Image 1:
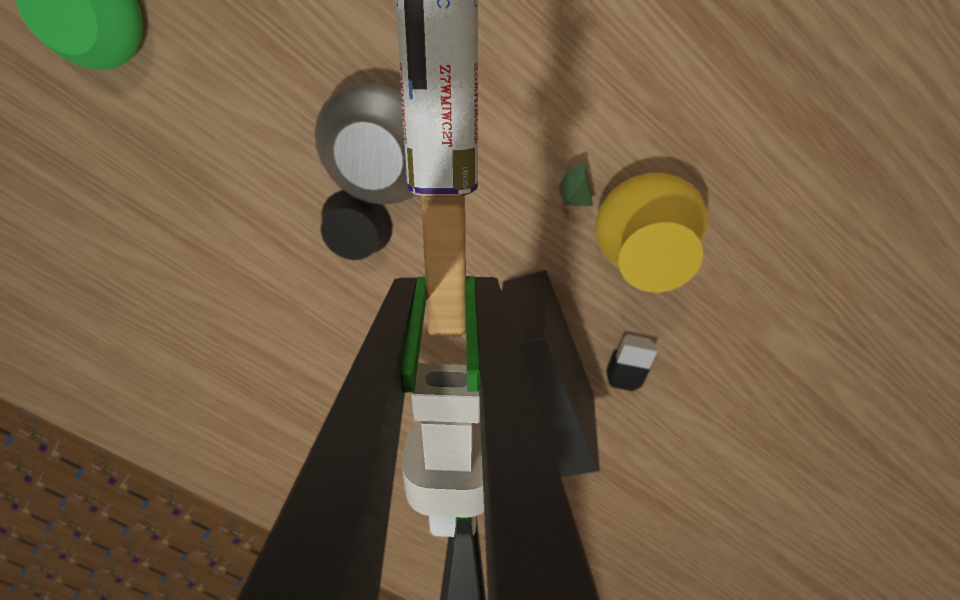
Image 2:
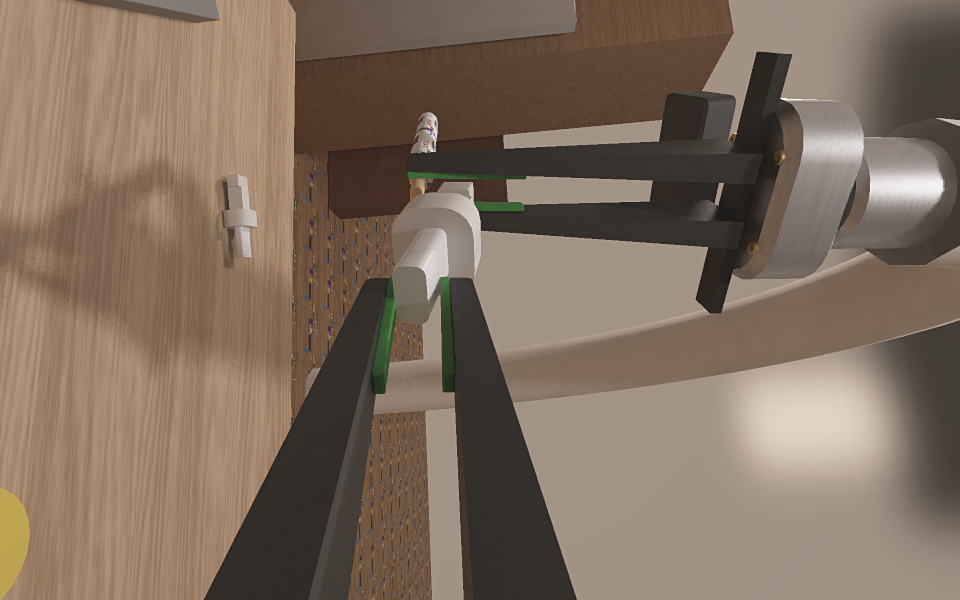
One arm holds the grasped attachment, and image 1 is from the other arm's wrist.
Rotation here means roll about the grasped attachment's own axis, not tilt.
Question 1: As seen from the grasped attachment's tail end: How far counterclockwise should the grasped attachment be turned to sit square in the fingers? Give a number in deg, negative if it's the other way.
-3.1

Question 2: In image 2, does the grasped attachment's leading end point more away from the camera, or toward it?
Away
